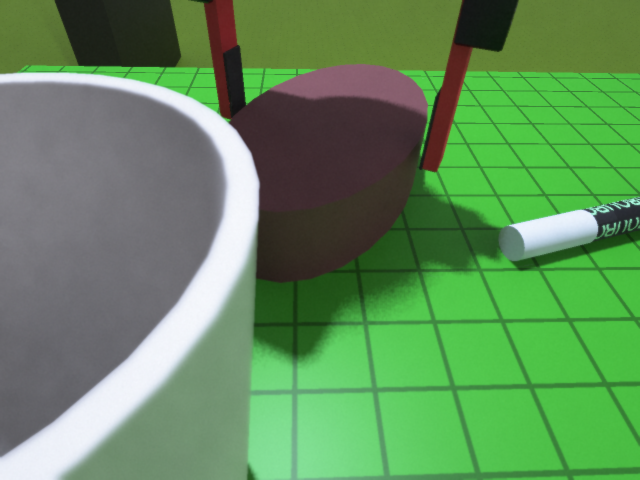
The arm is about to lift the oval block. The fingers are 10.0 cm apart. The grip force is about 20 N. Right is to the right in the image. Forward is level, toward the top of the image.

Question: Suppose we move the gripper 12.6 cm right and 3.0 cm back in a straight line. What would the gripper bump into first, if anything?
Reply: The oval block
